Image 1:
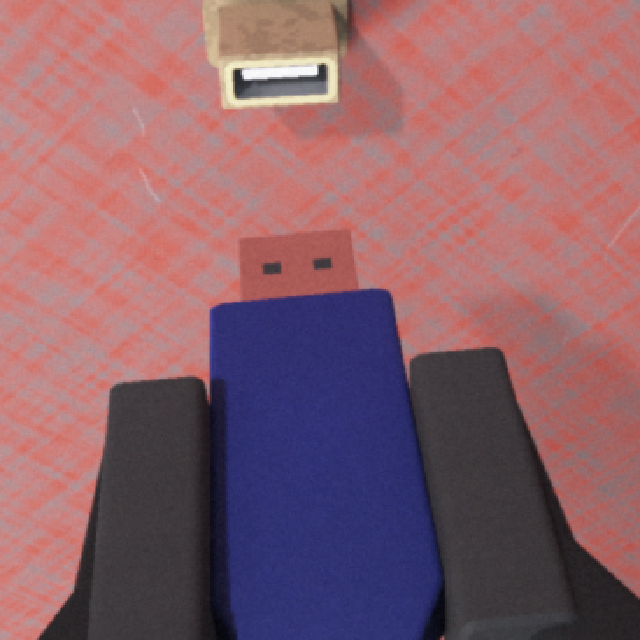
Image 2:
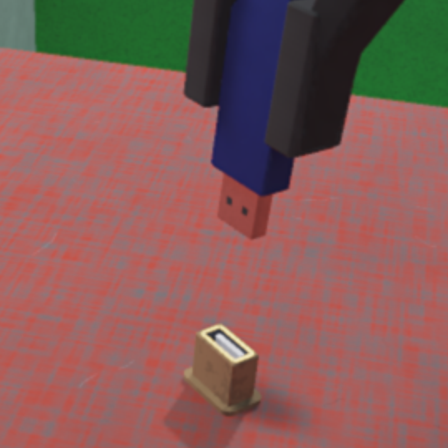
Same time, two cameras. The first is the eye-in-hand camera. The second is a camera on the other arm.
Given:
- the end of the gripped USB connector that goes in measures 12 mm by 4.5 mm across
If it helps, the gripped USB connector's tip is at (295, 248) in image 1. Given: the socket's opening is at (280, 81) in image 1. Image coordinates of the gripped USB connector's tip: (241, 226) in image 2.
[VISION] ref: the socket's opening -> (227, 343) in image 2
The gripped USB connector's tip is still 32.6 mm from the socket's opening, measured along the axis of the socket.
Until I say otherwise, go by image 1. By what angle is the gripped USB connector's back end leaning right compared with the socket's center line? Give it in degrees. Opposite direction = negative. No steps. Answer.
0

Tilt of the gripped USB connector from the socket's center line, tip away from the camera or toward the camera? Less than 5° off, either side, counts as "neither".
neither

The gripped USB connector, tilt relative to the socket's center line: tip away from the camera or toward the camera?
away
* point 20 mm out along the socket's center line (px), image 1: (289, 176)
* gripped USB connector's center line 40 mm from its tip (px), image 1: (324, 553)
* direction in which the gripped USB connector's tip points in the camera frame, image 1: [-0.08, -0.61, 0.79]
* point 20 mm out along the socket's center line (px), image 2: (235, 274)
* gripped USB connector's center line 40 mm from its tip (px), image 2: (269, 49)
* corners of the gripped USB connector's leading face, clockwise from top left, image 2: (216, 217), (231, 213), (266, 236), (250, 241)
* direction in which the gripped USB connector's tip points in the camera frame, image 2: [-0.09, 0.78, 0.62]
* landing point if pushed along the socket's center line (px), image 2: (227, 343)
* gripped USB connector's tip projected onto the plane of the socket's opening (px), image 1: (280, 81)

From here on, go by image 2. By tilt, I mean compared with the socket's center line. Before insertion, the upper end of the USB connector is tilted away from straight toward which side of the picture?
Right

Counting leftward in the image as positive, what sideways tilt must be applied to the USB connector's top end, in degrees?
2°
